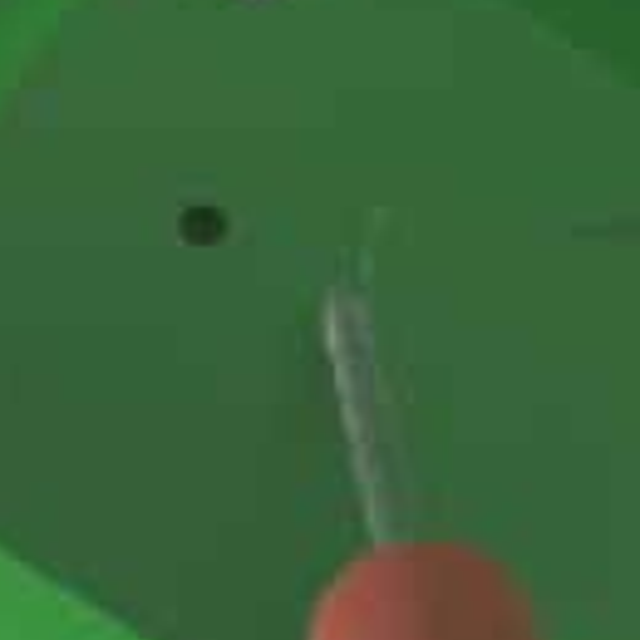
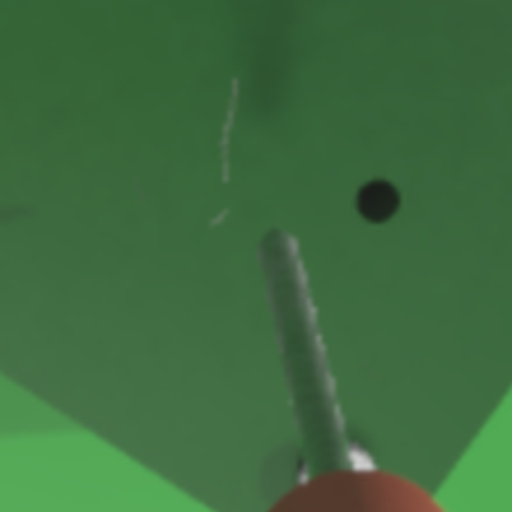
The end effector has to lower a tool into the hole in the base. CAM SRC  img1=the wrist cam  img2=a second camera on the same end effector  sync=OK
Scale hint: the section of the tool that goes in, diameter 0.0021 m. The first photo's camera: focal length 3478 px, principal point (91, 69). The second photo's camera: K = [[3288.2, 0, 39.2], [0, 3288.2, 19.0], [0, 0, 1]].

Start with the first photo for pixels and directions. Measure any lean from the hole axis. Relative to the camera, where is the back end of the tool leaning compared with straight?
Toward the camera

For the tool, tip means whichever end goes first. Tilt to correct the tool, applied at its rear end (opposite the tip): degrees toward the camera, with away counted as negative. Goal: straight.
-7°

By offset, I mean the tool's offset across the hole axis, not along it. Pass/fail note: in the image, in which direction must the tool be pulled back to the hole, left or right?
Left

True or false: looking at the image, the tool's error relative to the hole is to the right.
True

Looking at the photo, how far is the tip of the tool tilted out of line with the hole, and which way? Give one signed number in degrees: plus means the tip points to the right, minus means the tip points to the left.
-4°

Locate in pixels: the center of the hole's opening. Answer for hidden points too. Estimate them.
(203, 225)

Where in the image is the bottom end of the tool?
(337, 287)

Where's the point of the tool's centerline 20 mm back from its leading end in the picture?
(374, 442)

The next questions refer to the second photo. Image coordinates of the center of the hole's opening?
(377, 201)

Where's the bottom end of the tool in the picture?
(272, 229)

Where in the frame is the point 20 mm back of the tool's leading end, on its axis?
(307, 375)

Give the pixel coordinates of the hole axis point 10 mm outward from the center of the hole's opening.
(413, 242)

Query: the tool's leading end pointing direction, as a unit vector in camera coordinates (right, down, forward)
[-0.02, -0.29, 0.96]

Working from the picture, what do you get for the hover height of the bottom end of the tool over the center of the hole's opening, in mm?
6

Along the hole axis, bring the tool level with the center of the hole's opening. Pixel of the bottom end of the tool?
(254, 202)

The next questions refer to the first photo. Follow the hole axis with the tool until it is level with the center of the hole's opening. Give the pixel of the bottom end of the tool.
(336, 230)

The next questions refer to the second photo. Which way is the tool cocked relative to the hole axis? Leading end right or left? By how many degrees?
4 degrees right

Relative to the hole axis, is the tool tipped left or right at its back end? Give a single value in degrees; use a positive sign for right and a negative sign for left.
-4

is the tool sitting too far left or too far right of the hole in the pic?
too far left

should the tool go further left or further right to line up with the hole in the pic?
further right

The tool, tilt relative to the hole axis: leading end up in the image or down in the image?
up

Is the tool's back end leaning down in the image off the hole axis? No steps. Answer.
yes
